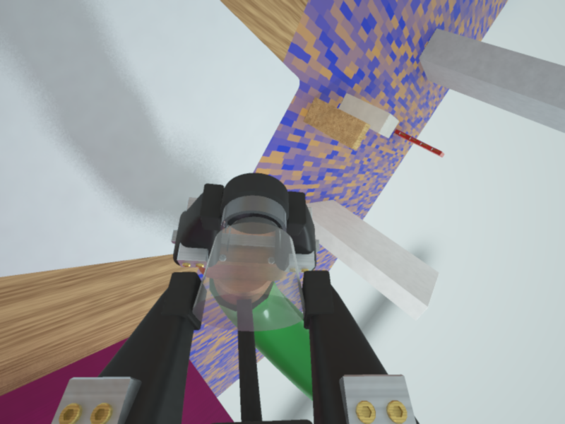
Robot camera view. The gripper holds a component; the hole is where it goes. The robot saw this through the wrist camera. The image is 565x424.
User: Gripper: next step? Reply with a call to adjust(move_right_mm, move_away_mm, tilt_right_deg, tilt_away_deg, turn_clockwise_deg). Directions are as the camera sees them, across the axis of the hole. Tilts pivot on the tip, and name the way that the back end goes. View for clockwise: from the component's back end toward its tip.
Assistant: adjust(-0.6, 0.1, 0, 0, 0)

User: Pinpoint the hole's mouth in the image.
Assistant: (253, 231)

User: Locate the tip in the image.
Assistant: (255, 231)

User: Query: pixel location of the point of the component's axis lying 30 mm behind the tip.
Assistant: (251, 291)

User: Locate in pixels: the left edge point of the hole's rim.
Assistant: (224, 229)

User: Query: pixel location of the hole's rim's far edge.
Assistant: (252, 246)

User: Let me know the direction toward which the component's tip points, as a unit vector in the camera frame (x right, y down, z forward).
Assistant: [-0.02, -0.78, 0.63]

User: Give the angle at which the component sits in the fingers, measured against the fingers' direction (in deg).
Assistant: 1°

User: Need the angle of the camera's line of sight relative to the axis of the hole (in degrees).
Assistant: 55°

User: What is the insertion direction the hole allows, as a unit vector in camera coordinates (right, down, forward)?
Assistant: [-0.01, -0.78, 0.63]

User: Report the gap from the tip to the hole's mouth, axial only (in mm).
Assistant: 0.2 mm

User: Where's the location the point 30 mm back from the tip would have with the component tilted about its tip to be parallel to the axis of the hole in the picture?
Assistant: (251, 291)

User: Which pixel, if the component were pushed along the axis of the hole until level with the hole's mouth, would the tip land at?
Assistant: (255, 231)
